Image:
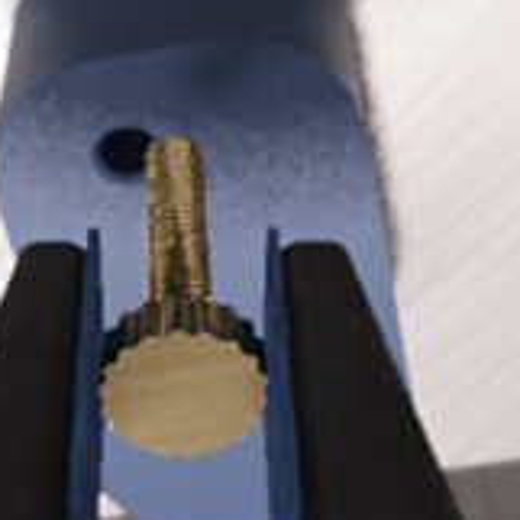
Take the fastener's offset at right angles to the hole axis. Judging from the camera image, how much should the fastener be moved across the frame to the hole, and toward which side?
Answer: 4.1 mm toward the left

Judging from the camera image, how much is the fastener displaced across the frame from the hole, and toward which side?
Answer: 4.1 mm toward the right

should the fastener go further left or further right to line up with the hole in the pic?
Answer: further left

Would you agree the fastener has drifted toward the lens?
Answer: Yes

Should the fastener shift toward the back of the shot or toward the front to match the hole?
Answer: Toward the back

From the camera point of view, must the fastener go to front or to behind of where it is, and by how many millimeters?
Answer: To behind, 4.2 mm
